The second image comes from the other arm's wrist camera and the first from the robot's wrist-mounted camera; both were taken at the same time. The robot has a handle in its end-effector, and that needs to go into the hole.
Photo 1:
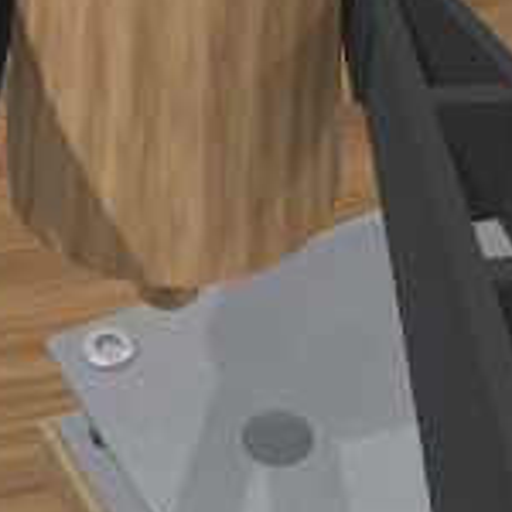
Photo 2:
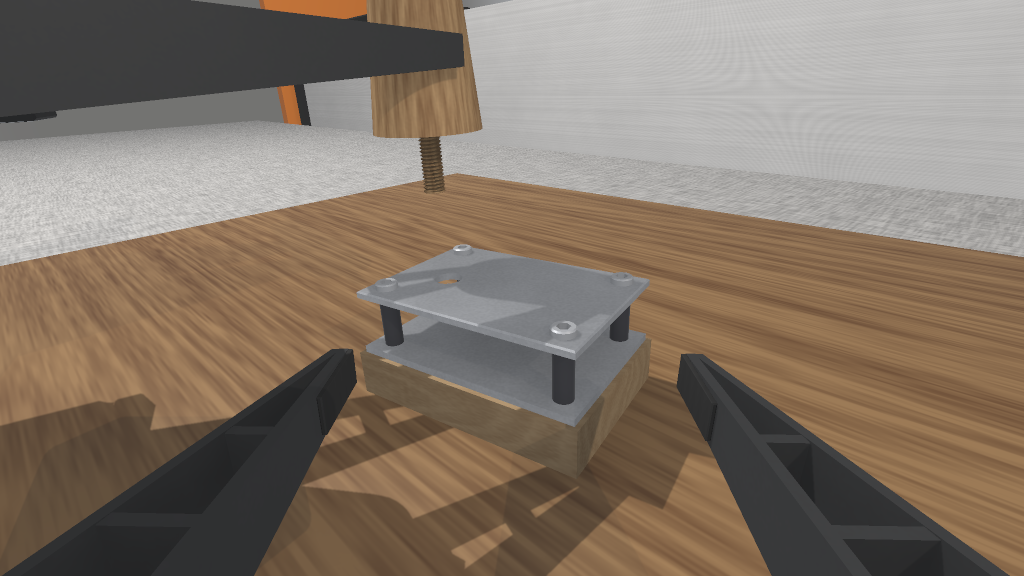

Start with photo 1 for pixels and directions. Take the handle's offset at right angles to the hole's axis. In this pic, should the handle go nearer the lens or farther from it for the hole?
Nearer

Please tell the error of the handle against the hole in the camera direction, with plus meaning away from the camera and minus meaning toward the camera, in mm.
+1.6 mm

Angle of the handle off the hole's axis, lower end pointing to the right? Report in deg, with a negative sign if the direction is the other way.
-0.6

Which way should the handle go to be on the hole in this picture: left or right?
right

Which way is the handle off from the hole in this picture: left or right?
left

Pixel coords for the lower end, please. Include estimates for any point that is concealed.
[168, 288]

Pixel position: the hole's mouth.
[277, 437]

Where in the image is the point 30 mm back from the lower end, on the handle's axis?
[176, 30]

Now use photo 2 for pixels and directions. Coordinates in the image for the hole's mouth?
[448, 278]

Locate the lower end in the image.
[435, 191]

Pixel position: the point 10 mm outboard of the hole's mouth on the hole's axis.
[445, 243]

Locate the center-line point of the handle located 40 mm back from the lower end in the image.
[417, 28]

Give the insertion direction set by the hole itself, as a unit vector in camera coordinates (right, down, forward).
[0.04, 0.92, 0.39]

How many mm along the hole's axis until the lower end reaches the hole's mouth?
21.3 mm

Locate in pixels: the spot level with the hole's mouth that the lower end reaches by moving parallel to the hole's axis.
[442, 264]

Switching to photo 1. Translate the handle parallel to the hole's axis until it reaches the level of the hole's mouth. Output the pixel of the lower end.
[166, 419]

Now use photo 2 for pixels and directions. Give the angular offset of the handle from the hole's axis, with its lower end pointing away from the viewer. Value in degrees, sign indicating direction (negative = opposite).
0.7

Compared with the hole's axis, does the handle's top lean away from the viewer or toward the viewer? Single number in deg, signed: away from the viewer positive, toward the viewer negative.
-0.7
